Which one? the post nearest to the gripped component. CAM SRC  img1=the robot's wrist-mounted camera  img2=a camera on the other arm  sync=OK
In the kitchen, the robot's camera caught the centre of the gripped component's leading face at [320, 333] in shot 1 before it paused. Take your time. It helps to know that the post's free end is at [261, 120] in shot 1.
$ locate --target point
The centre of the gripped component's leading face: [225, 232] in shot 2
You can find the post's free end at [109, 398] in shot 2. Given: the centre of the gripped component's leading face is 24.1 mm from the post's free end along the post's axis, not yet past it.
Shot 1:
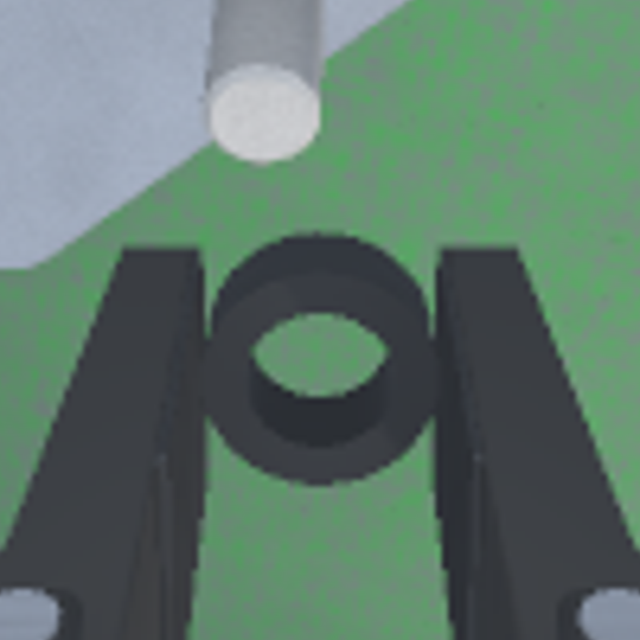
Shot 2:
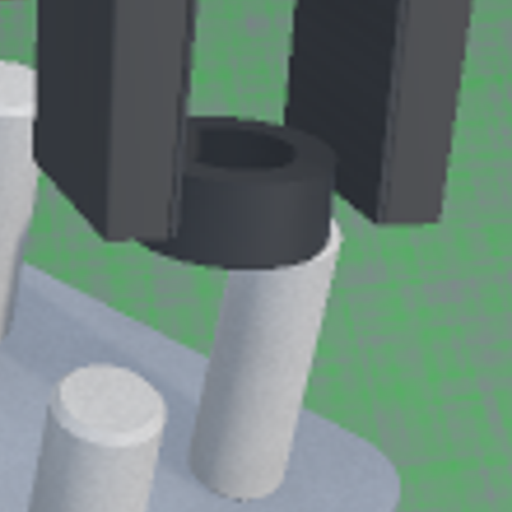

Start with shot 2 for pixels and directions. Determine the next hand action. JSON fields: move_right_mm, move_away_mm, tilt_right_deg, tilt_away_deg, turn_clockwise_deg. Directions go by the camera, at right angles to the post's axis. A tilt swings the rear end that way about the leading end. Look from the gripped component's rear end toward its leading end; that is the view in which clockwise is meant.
{"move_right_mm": -7.8, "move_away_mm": 2.3, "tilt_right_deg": 7, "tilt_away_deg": -15, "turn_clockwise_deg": 0}
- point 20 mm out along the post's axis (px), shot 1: [252, 254]
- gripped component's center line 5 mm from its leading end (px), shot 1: [320, 361]
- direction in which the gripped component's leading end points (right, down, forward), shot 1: [0.00, -0.27, 0.96]
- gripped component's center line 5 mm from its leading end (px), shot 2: [230, 182]
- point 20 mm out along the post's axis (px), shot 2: [142, 235]
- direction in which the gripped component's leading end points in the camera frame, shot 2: [-0.08, 0.99, 0.15]
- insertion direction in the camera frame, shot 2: [-0.17, 0.90, 0.40]
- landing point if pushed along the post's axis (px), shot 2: [182, 430]
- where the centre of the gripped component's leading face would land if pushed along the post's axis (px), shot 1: [321, 164]
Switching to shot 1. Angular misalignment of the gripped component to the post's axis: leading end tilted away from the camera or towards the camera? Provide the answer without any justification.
away
